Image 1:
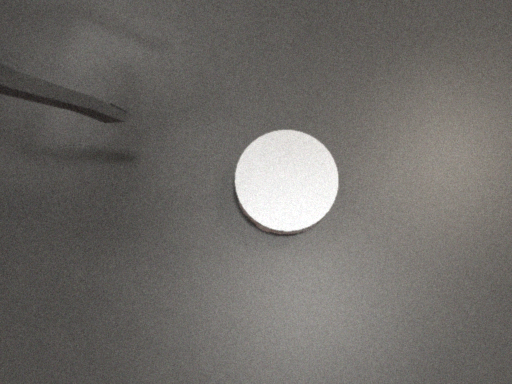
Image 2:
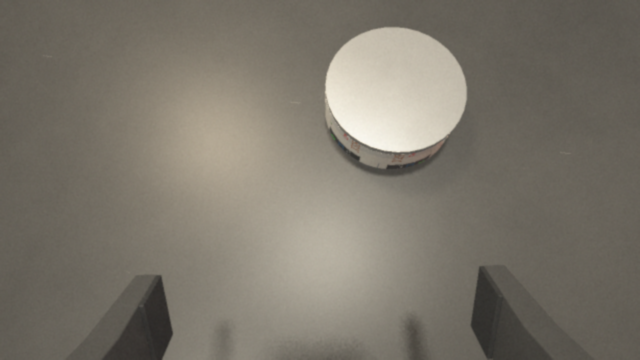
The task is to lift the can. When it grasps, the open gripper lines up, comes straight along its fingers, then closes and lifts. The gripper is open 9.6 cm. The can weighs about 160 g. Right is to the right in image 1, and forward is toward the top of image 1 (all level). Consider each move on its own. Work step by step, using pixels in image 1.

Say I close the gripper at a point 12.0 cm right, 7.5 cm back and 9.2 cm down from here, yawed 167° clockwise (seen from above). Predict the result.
Open fingertips: (296, 125) and (298, 238)
Their height above the table: 2.8 cm
Way in: clear.
The fingers overlap it by 1.8 cm from their tips.
Width at the pads: 8.4 cm
Once gripped, the pads press on it head-on.
Weight: about 160 g
Center of mass: (285, 183)
The pads can hold that.
Answer: It's held firmly, and lifts cleanly.

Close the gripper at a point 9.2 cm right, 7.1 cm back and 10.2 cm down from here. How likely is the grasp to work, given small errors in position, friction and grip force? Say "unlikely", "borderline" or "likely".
Open fingertips: (251, 233) and (276, 126)
Their height above the table: 1.8 cm
Way in: clear.
The fingers overlap it by 2.8 cm from their tips.
Width at the pads: 8.1 cm
Once gripped, the pads press on it about 15° from head-on.
Weight: about 160 g
Center of mass: (285, 183)
The pads can hold that.
Answer: likely
